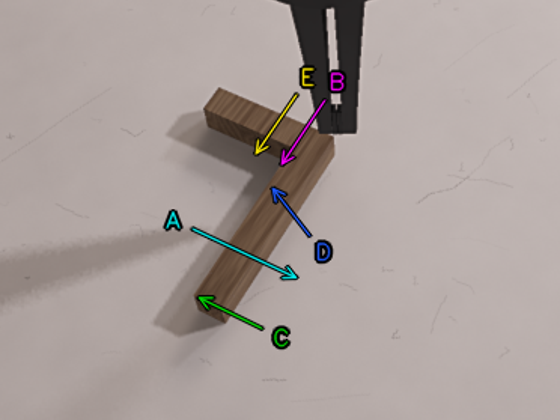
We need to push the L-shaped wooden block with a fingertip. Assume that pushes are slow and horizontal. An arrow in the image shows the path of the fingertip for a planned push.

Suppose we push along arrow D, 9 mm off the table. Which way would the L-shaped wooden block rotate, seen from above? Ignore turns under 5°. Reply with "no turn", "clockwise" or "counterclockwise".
no turn
